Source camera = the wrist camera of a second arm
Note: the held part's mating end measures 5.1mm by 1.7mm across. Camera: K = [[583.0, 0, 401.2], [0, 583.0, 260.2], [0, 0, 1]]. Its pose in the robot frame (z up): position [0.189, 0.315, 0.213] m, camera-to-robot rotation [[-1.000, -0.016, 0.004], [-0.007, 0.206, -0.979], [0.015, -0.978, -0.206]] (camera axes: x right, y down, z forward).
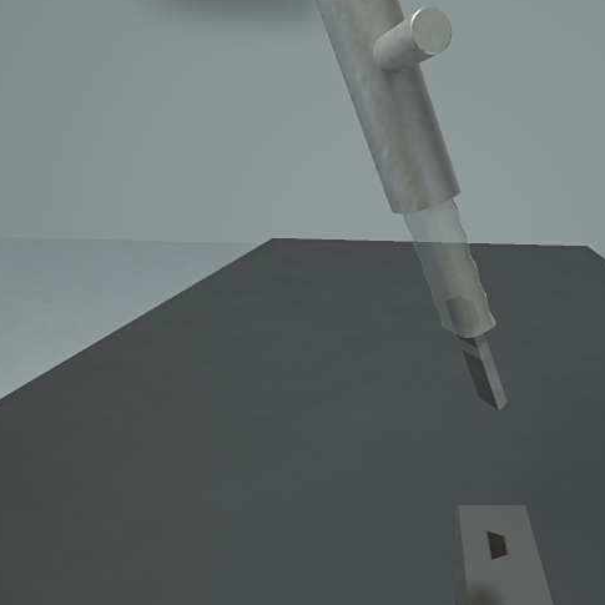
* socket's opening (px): (497,543)
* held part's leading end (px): (494,401)
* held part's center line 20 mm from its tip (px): (444,256)
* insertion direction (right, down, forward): [0.02, 0.98, 0.21]
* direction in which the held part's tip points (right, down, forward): [0.33, 0.91, 0.25]
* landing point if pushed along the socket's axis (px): (492,550)
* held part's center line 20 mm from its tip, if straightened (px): (496,244)
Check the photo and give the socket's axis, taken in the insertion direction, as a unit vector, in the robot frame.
[-0.03, 0.00, -1.00]
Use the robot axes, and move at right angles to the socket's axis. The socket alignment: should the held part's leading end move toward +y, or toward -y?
-y
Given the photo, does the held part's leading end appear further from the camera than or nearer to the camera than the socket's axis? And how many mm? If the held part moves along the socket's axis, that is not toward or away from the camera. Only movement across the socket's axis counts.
1 mm nearer
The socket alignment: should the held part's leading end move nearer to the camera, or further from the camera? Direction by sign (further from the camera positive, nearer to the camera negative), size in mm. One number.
1
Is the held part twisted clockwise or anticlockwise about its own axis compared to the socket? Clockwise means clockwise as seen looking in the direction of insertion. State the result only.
anticlockwise
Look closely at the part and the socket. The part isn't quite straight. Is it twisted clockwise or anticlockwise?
anticlockwise
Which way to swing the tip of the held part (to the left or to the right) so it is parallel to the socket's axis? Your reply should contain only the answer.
left
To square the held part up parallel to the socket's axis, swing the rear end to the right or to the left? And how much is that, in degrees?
17 degrees right
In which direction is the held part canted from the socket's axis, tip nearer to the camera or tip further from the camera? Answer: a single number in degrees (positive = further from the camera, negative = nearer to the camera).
6
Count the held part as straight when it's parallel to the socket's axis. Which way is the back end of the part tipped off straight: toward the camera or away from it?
The back end is tipped toward the camera.
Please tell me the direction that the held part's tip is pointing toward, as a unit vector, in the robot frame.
[-0.35, -0.06, -0.94]
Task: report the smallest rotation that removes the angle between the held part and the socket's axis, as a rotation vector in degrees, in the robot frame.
[3, -18, 0]
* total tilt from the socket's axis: 19 degrees
